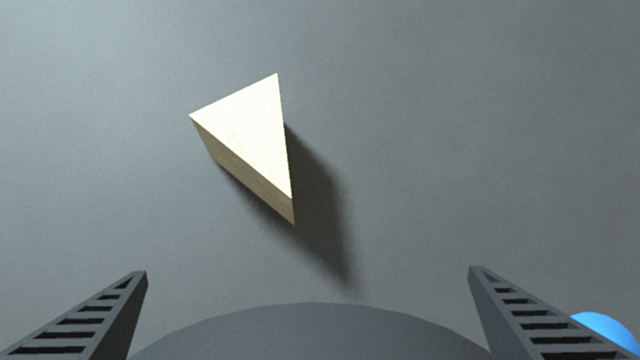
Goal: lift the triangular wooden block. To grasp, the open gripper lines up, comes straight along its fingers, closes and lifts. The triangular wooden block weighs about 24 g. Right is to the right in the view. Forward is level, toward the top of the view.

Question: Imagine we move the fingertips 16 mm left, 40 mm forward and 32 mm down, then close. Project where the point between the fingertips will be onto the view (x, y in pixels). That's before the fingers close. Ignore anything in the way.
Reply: [266, 176]

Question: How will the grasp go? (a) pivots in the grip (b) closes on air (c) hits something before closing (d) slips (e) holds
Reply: d

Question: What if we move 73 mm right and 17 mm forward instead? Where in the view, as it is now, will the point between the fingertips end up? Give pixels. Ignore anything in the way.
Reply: [555, 218]

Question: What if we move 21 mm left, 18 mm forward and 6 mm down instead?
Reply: [241, 217]

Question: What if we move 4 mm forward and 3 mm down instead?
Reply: [309, 260]

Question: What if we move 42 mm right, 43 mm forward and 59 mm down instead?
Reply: [411, 191]

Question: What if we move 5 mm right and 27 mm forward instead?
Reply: [326, 185]

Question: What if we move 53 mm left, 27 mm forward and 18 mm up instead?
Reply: [108, 161]

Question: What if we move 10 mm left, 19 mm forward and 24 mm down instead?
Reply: [278, 229]
